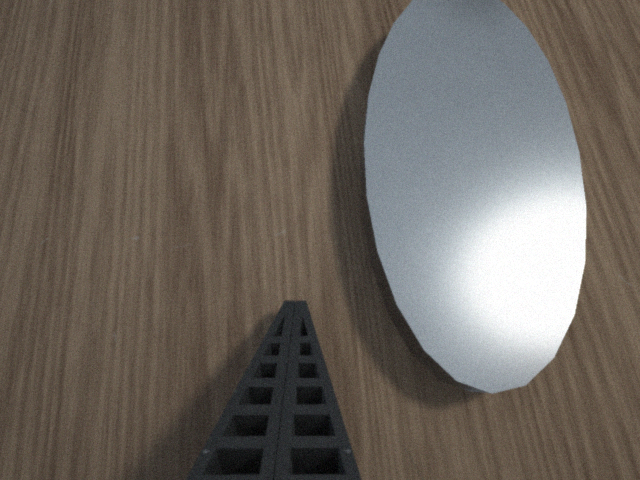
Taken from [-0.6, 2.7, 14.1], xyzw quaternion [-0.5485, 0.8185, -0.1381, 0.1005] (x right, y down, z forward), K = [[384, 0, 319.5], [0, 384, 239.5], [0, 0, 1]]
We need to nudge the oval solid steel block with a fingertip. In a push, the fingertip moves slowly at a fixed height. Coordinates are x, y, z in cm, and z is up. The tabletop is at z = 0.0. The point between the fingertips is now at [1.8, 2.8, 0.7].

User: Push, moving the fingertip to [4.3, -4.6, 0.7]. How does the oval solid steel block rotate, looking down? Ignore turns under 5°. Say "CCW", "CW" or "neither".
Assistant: CCW
